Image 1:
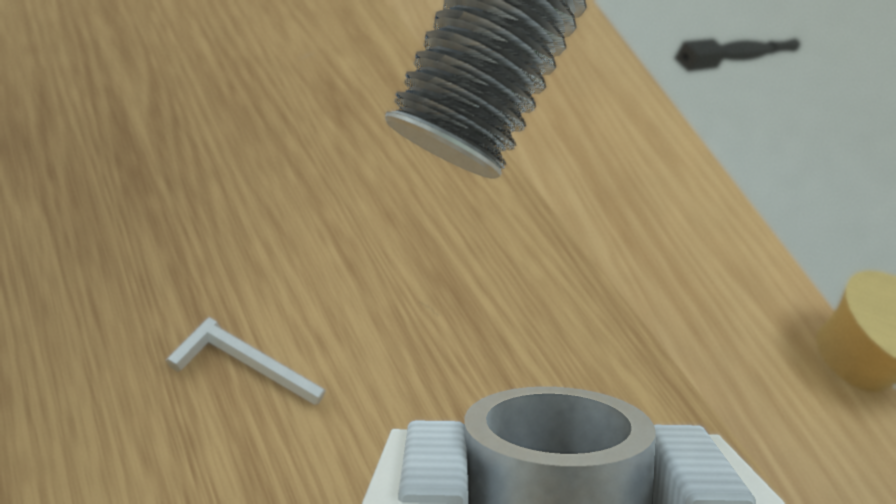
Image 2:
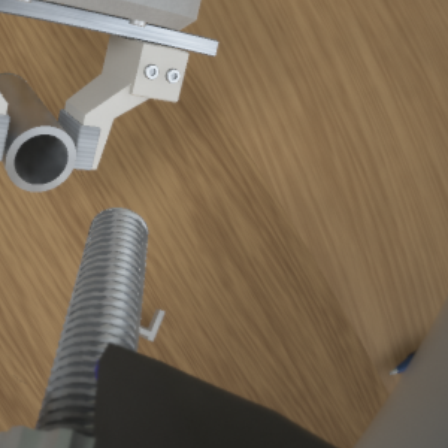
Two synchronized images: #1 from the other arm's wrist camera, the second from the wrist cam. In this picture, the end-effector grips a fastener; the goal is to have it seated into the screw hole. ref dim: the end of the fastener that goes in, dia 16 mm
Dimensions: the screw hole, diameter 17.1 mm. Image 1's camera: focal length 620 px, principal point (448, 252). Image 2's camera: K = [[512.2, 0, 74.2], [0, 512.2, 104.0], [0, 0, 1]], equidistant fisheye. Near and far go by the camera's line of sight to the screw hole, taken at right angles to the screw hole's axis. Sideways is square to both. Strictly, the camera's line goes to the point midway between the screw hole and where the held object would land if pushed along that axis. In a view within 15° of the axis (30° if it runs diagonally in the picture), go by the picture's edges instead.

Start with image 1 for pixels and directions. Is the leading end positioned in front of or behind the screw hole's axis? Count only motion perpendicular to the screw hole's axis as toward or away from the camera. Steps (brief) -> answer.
Image 1: leading end at (440, 150), screw hole at (557, 420)
Image 2: leading end at (118, 230), screw hole at (41, 160)
Let g be the gap along the axis, d the offset away from image 1's camera, and s the offset to the right in image 1
s ≈ -13.9 mm
In image 1 it looks 30.1 mm out along the axis: 0.92 g + 0.4 d + 0.04 s = 30.1
In image 2 it looks 7.5 mm across the axis (right is positive): -0.71 d - 0.71 s = 7.5
Solving: g = 31.9 mm, d = 3.3 mm
=> Behind
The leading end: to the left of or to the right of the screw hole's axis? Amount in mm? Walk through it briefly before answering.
Leading end at (440, 150), screw hole at (557, 420)
Gap along the axis ≈ 32.0 mm
Pushed straight in, it lands at (444, 406)
Its miss has a component of 113.3 px to the left
Scale that way ≈ 8.15 px/mm
Offset = 113.3 / 8.15 = 13.9 mm
=> Left, 13.9 mm
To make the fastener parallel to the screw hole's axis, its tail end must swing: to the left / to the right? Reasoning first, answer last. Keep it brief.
Leading end at (440, 150)
10 mm back along its center line: (479, 75)
If it were straight, that would be at (439, 63)
The difference has a component of 38.3 px to the right
At about 8.49 px/mm, that's 38.3 / 8.49 = 4.5 mm
Its tail end leans asin(4.5 / 10) = 27° that way, so its leading end points to the left
=> Left
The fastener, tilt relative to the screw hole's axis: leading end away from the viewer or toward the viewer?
Toward
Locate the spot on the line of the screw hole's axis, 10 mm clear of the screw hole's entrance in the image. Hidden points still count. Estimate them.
(558, 339)
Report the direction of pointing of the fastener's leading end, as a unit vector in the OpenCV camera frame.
[-0.45, 0.89, 0.02]
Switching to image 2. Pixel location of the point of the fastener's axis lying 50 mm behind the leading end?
(92, 378)
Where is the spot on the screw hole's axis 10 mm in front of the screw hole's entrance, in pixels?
(50, 175)
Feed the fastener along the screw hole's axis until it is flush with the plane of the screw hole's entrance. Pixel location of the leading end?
(79, 175)
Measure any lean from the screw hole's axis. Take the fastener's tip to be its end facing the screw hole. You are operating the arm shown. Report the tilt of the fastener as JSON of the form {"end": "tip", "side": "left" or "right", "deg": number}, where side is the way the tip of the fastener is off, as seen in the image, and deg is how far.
{"end": "tip", "side": "right", "deg": 25}
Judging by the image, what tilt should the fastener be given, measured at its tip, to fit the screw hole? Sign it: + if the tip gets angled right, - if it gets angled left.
-25°
